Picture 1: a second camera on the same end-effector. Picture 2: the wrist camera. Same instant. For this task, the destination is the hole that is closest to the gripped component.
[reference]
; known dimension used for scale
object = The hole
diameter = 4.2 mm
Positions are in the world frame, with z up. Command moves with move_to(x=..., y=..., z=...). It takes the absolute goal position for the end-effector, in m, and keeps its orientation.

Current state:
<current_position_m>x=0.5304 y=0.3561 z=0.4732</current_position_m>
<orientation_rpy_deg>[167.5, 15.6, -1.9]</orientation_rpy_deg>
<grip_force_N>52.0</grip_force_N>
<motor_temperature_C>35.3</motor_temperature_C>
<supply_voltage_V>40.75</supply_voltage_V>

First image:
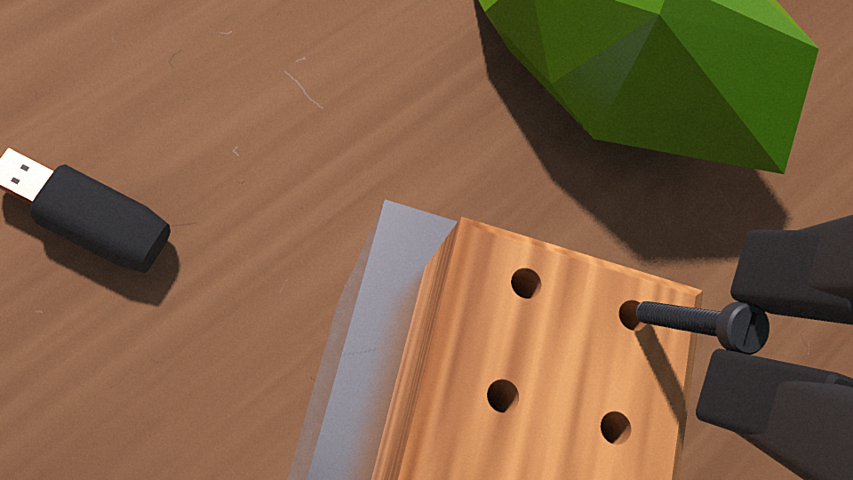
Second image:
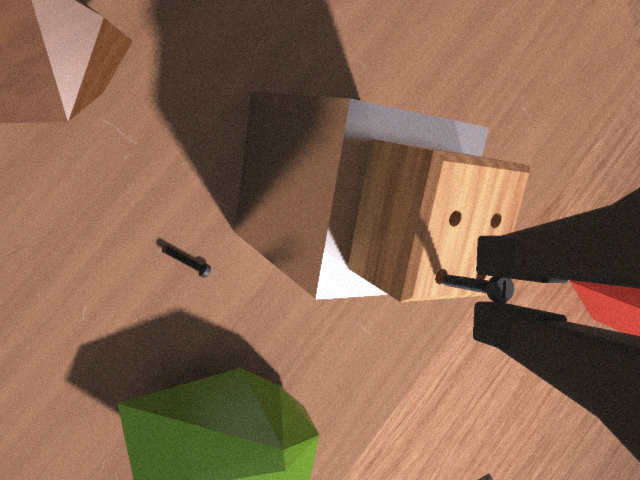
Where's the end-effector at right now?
x=0.5304 y=0.3561 z=0.4732

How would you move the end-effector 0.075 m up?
move_to(x=0.5304, y=0.3561, z=0.5482)

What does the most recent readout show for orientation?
[167.5, 15.6, -1.9]
